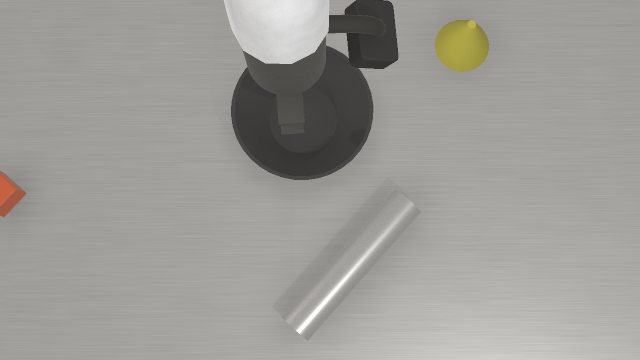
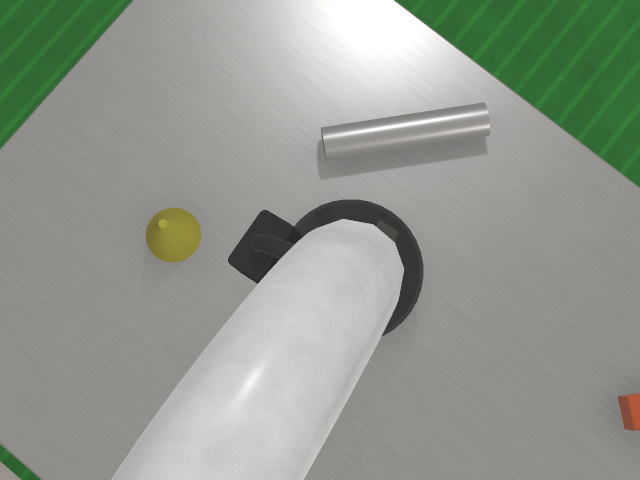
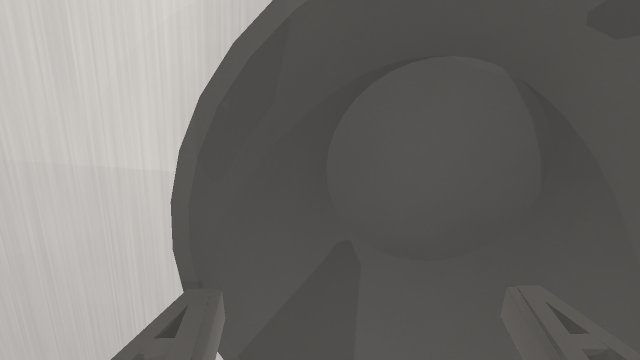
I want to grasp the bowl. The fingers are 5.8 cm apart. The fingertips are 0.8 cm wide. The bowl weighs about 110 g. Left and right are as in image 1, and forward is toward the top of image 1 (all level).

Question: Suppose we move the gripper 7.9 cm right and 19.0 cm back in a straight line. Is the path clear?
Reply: Yes
